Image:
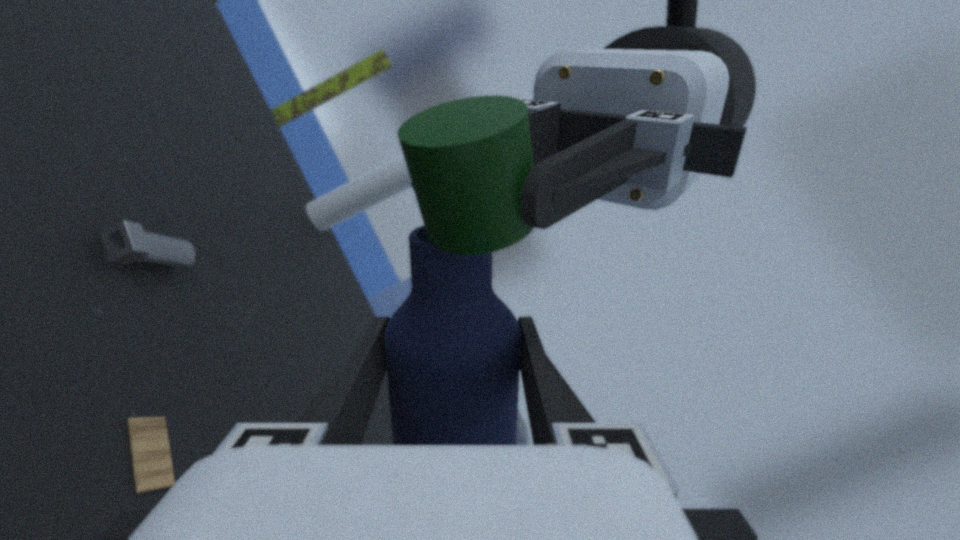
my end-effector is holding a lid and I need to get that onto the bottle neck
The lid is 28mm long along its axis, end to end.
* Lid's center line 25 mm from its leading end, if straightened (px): (482,122)
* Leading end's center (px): (482,221)
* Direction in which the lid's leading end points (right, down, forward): [0.18, 0.78, 0.60]
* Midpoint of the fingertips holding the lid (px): (467,190)
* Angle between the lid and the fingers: 104 degrees
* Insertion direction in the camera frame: [0.00, 0.92, 0.38]
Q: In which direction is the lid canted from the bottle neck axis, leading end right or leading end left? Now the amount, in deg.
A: Right, 11 degrees
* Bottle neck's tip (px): (450,233)
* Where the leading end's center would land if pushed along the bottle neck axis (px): (482,239)
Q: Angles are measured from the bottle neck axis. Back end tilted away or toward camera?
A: toward
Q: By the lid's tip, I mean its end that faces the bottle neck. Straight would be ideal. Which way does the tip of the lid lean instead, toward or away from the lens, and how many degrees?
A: Away from the lens, 15°
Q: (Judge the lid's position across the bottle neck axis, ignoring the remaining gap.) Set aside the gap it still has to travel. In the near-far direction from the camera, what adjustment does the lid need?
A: Move it farther from the camera.
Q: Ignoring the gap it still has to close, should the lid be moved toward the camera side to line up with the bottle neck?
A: No
